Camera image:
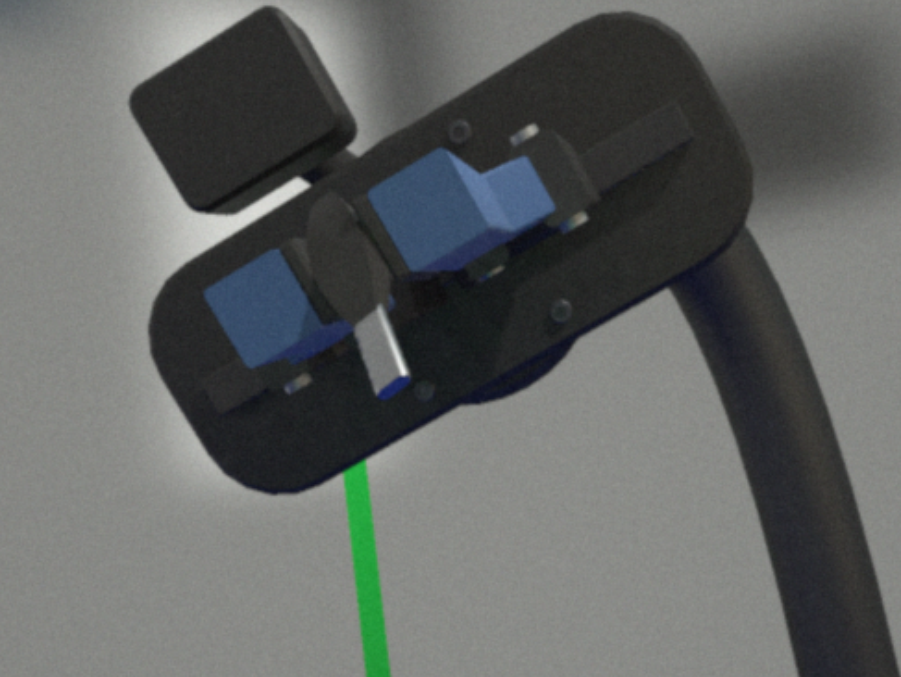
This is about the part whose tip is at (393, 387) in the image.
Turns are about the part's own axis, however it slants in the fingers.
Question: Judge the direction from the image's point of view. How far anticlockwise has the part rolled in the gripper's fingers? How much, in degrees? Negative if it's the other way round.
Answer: 10
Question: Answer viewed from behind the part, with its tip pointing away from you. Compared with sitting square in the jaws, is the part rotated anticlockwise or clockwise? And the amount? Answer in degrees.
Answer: 10 deg clockwise
